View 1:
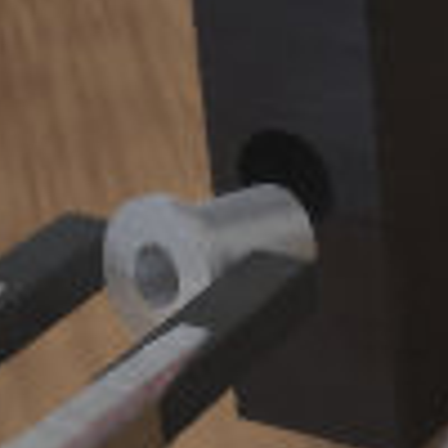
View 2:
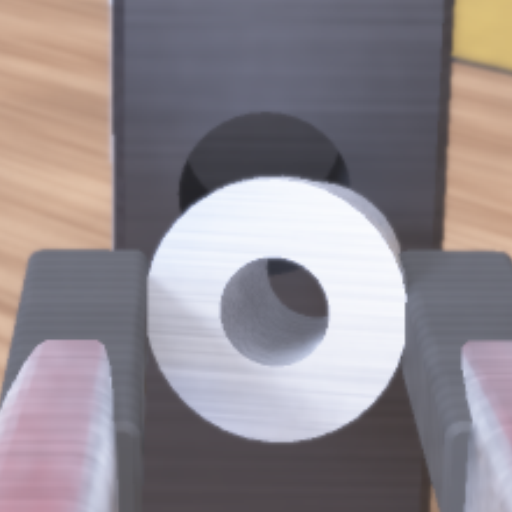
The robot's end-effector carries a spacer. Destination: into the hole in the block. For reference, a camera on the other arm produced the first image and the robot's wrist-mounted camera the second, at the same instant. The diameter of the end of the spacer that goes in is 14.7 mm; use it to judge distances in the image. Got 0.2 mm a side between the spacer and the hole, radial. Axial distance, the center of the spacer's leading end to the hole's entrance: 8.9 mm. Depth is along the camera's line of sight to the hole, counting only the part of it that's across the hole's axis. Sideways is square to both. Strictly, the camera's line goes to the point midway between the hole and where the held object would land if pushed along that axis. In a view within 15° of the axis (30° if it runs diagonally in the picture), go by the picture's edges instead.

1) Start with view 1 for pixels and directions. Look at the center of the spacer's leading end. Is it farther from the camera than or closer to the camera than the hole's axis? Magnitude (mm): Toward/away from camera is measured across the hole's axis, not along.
0.9 mm closer
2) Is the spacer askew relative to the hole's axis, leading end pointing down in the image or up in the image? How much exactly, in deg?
15.5° down
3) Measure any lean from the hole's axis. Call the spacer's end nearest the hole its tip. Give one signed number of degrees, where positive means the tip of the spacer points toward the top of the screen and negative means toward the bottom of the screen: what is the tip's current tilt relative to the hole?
-15.5
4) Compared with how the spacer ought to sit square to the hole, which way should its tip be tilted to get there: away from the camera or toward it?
Away from the camera
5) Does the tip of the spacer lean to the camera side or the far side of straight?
It leans to the camera side, by 2.3°.
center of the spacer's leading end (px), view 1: (274, 239)
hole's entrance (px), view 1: (285, 181)
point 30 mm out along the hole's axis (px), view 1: (141, 285)
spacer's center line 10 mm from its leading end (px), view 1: (215, 258)
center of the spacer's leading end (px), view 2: (315, 268)
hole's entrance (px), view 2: (264, 195)
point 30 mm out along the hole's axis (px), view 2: (271, 323)
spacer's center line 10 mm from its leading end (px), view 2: (295, 289)
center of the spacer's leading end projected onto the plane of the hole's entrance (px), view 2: (311, 233)
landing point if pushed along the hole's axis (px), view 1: (313, 209)
